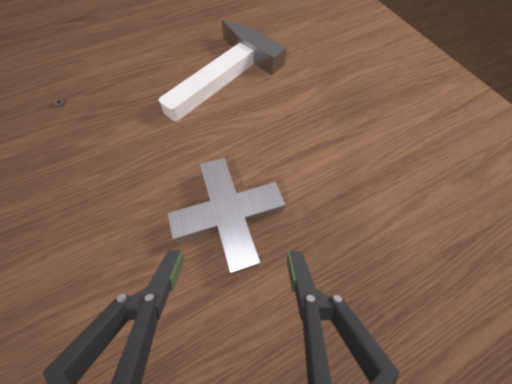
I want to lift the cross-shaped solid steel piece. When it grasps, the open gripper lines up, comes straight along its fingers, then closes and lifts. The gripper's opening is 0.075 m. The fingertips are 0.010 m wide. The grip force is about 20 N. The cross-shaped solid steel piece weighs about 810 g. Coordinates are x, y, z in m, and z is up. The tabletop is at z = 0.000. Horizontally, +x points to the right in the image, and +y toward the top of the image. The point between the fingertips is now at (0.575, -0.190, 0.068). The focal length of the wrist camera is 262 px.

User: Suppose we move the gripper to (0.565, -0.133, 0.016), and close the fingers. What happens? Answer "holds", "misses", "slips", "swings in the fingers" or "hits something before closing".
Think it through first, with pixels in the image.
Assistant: Open fingertips: (191, 210) and (266, 211)
Their height above the table: 0.016 m
Way in: a finger hits the cross-shaped solid steel piece at (179, 219).
Answer: hits something before closing

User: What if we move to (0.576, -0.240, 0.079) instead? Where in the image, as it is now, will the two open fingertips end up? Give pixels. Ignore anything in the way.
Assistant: (170, 335) and (294, 335)

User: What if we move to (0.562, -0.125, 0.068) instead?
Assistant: (176, 178) and (266, 179)

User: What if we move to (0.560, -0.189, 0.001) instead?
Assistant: (182, 271) and (261, 272)

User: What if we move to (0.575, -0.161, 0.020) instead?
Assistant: (198, 236) and (278, 237)

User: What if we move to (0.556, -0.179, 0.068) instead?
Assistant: (158, 241) and (259, 242)

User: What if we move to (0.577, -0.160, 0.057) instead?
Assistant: (193, 222) and (285, 223)

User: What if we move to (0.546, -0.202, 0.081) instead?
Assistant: (132, 270) and (246, 271)

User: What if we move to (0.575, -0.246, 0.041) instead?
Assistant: (182, 343) and (286, 343)
